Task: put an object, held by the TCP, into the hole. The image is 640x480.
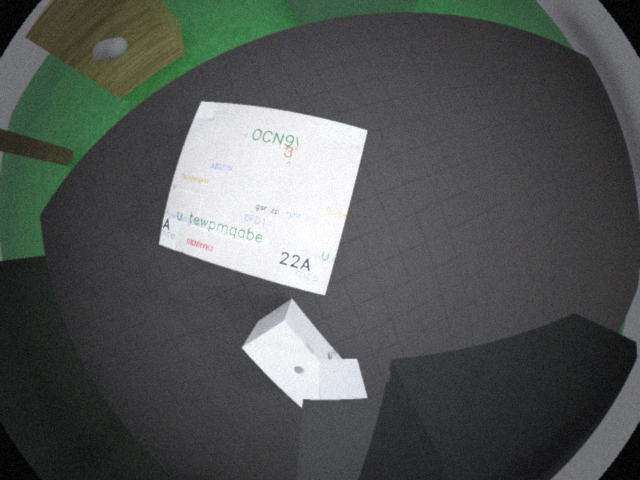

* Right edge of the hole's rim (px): (303, 370)
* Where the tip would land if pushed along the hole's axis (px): (332, 353)
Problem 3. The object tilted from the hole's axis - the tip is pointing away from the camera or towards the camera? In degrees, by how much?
Unclear from this view: probably between 10.0 degrees towards and 25.0 degrees away. I'd look again from closer, or from another side.
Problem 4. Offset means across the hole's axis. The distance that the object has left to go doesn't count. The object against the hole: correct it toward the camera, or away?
away
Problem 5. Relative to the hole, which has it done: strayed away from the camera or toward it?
toward
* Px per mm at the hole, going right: 1.9
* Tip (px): (332, 354)
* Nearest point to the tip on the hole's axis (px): (298, 372)
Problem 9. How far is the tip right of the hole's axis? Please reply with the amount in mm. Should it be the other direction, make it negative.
17
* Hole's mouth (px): (298, 370)
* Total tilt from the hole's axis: 6.6 degrees
